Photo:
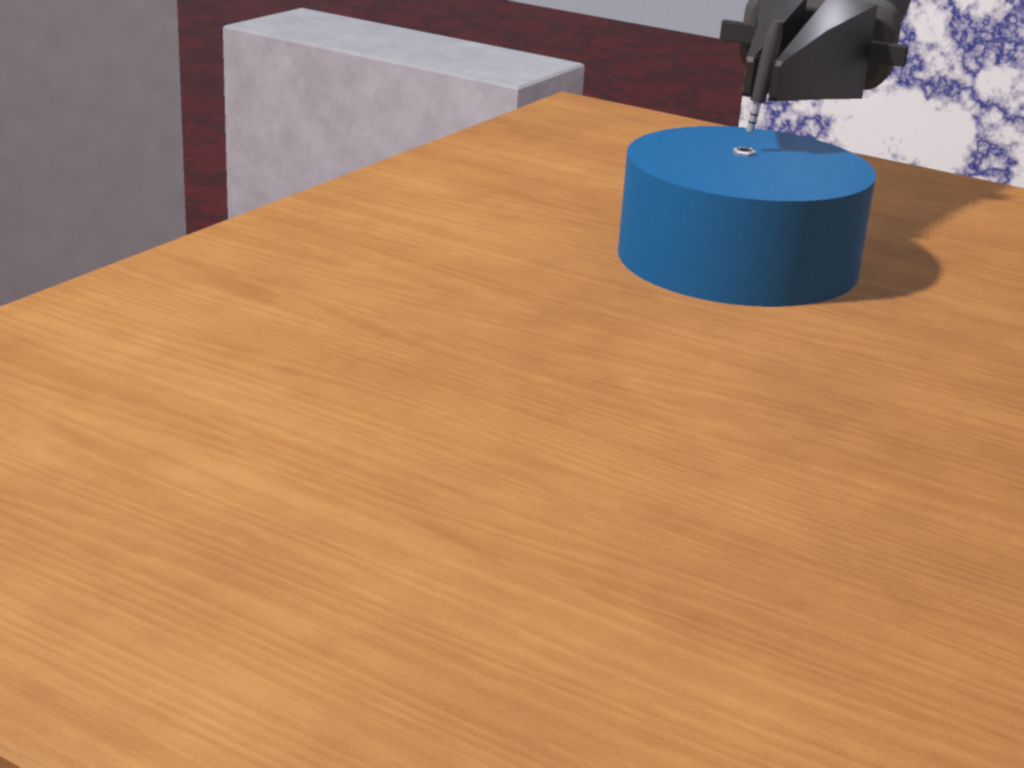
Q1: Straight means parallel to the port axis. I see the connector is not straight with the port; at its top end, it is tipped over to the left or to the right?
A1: It is tipped to the right.
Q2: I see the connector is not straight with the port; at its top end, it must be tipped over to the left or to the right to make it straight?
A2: It must be tipped to the left.
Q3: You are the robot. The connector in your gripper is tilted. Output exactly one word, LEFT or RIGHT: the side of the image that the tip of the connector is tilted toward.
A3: LEFT
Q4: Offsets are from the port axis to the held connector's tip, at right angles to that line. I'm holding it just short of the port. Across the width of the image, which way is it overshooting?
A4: To the right.
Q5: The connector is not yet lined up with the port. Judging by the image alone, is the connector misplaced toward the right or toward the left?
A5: Toward the right
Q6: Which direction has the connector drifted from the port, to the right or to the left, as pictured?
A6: It has drifted to the right.
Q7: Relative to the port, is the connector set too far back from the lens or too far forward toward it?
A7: Too far back from the lens, 4.2 mm.
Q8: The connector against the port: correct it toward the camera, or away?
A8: toward the camera
